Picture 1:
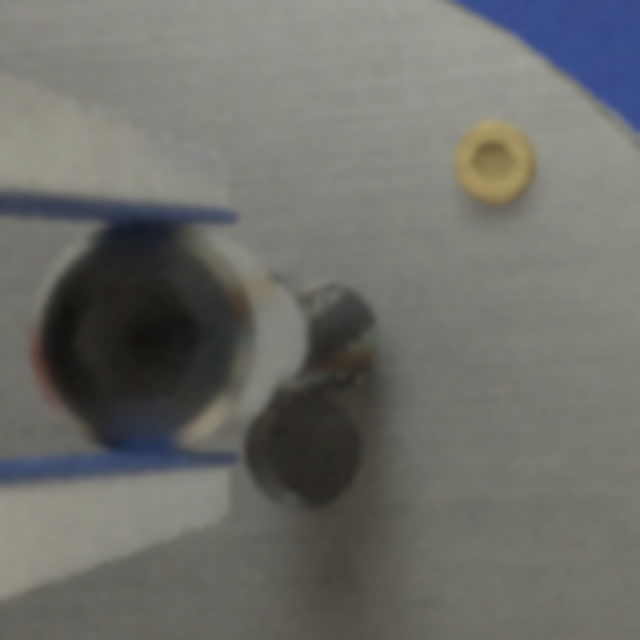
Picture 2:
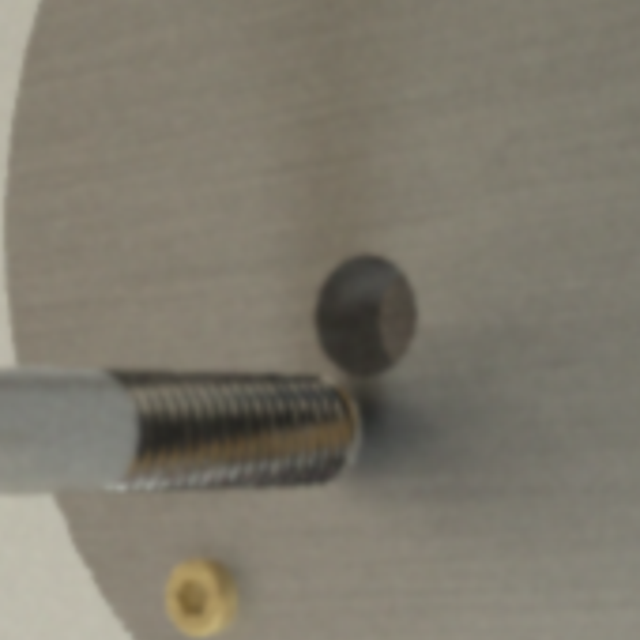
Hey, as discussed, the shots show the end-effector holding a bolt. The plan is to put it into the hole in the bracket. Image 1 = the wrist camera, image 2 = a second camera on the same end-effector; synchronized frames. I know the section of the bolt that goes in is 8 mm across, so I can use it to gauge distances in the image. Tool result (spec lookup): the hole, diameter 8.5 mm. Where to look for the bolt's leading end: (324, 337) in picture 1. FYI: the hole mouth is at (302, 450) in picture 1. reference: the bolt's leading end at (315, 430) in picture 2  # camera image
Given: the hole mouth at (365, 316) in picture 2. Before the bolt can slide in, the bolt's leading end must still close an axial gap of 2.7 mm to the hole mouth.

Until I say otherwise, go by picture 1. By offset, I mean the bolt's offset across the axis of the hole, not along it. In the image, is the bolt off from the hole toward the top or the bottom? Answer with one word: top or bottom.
top
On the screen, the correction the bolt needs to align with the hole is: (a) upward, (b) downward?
(b) downward
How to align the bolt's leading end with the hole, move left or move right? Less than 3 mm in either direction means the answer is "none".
none
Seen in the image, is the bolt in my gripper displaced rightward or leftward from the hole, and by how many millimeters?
Rightward, 2 mm
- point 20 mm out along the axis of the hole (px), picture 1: (235, 462)
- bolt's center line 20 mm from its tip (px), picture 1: (258, 337)
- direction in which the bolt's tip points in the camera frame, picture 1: [0.26, 0.00, 0.97]
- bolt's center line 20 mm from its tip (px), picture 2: (127, 430)
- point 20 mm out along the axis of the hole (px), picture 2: (182, 306)
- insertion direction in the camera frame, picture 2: [0.72, 0.00, 0.69]
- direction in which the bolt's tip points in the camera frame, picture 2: [0.72, 0.00, 0.69]
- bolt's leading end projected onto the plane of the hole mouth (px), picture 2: (339, 430)
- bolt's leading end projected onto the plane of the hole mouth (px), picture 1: (332, 337)
